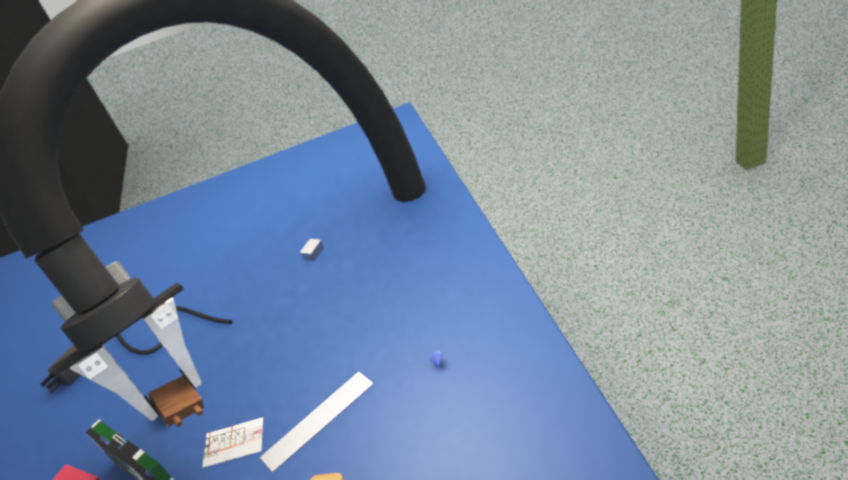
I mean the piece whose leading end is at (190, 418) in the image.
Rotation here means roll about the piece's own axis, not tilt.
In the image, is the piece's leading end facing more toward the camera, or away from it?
toward
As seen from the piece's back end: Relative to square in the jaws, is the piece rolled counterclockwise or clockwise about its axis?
counterclockwise
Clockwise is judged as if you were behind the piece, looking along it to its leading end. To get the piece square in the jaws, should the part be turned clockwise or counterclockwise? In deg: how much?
clockwise, 15°
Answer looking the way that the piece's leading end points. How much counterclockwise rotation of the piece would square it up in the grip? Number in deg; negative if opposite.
-15
